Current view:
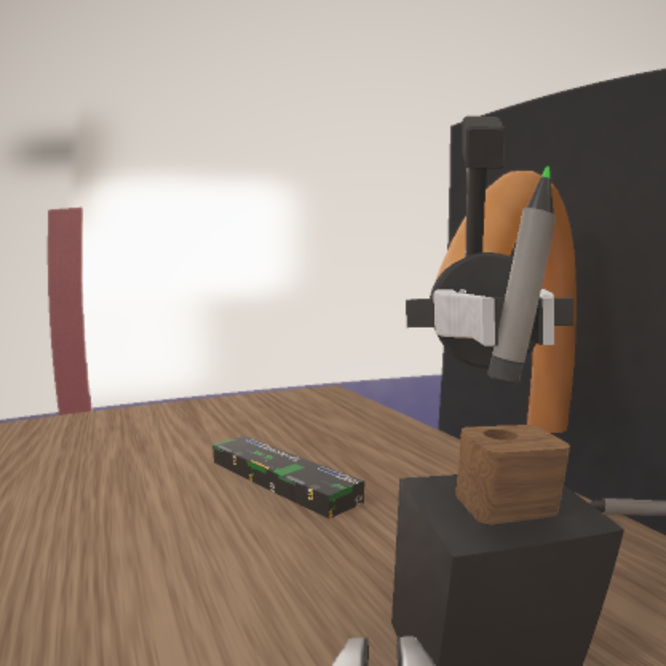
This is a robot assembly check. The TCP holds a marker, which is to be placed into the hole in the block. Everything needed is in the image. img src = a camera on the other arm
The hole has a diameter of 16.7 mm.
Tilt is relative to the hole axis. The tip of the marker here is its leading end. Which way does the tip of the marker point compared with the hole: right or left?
Left
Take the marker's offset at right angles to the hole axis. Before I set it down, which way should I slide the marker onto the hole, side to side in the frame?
Right
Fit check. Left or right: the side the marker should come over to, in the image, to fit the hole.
Right
